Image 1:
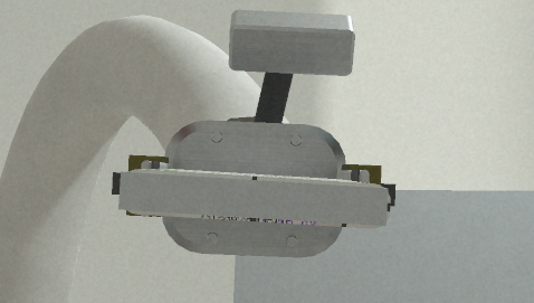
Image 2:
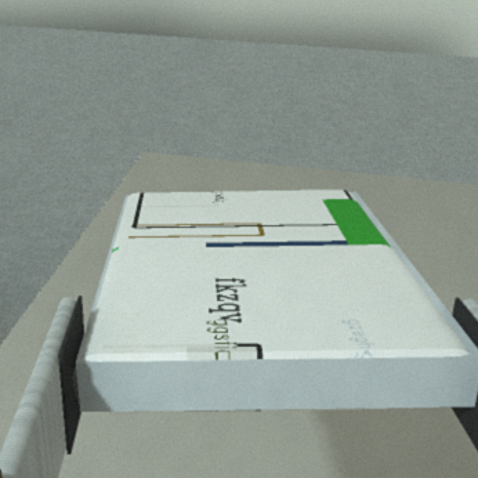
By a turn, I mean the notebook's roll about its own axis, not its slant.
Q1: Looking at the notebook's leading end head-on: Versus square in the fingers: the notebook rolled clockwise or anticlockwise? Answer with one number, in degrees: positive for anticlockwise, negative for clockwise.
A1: -1
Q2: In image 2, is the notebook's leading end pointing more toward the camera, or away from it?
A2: Away
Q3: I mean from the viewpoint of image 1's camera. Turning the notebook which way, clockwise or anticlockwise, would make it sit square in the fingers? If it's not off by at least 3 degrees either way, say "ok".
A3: ok
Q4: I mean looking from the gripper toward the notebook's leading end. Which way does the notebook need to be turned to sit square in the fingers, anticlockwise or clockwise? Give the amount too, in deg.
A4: Clockwise, 1 degree
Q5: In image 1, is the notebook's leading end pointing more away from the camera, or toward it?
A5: Toward
